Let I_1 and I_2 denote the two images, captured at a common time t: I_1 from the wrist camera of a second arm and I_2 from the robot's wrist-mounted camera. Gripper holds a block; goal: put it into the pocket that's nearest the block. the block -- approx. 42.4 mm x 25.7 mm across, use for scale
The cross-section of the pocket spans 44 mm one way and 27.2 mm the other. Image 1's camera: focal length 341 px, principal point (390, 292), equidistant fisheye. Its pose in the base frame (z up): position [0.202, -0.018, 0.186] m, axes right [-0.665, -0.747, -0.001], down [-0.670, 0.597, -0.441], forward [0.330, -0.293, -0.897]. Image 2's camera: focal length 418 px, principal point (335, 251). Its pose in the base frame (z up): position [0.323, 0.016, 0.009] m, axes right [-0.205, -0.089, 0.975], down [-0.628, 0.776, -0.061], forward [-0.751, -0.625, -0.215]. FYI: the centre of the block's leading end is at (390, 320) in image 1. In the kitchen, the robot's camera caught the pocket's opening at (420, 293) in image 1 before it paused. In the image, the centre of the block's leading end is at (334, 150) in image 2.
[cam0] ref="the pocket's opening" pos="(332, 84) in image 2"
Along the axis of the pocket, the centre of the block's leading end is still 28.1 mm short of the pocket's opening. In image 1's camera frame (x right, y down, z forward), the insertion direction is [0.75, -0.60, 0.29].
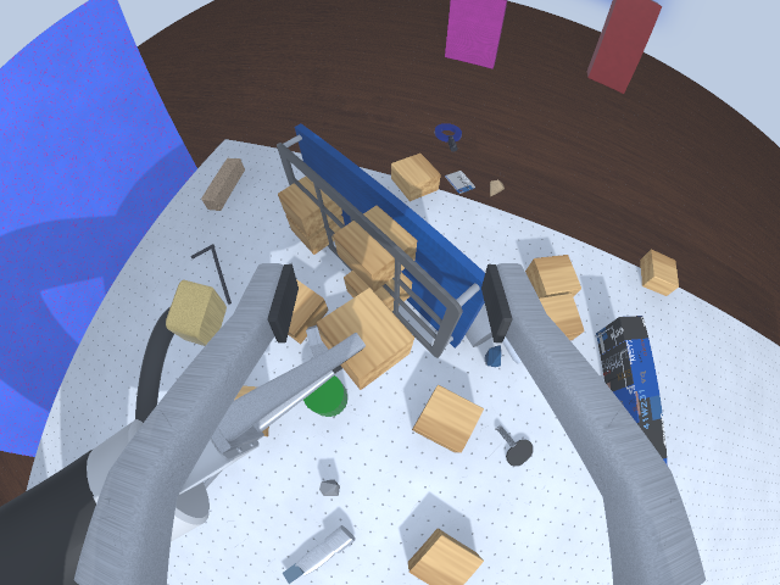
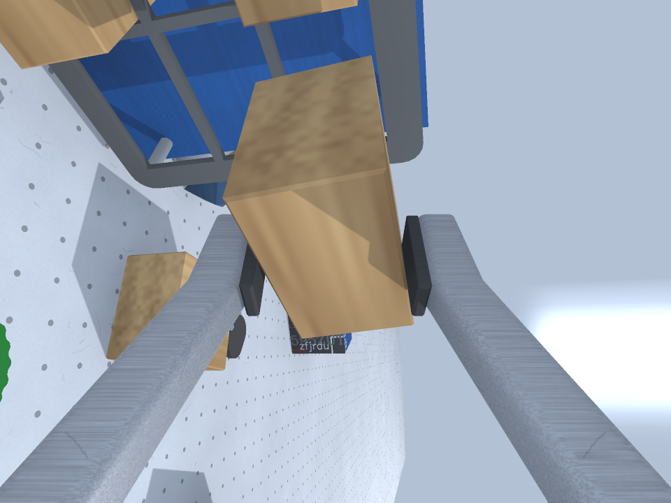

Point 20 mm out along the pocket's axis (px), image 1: (397, 312)
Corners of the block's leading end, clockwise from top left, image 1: (370, 288), (414, 337), (410, 352), (370, 307)
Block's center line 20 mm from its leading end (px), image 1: (365, 338)
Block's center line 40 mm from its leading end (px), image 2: (334, 272)
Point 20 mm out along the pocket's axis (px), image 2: (324, 124)
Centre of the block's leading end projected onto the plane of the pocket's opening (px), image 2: (343, 90)
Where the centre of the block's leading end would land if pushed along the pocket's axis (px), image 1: (423, 294)
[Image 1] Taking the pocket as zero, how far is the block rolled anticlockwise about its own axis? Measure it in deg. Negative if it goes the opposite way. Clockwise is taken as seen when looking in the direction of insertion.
+1
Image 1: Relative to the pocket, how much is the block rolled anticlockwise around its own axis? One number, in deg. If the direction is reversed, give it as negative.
+1
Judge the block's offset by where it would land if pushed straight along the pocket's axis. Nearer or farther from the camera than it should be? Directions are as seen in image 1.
nearer
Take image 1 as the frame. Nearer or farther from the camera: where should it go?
farther
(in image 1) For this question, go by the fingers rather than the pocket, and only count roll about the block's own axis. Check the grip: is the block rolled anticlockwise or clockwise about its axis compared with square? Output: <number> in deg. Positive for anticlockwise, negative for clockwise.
+13
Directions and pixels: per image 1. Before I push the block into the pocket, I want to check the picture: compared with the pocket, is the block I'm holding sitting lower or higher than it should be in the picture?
lower
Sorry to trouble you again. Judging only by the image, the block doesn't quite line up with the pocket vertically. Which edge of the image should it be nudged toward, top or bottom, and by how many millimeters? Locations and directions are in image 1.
Top, 1.5 mm
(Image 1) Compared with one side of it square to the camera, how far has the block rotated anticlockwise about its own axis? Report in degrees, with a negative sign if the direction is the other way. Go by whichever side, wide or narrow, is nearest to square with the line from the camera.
+19
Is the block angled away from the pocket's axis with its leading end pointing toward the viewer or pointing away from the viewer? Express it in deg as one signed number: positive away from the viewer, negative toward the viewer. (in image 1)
+5
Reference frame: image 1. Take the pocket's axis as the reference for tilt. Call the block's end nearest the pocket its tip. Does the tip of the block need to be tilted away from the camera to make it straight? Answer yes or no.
no
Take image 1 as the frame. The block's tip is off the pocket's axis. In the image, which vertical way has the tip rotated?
Down
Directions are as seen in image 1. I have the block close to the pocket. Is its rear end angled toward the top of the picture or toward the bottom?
Top
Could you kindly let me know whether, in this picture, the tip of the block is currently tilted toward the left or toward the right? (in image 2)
The tip is tilted toward the left.
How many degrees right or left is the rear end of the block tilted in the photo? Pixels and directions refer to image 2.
4° right.
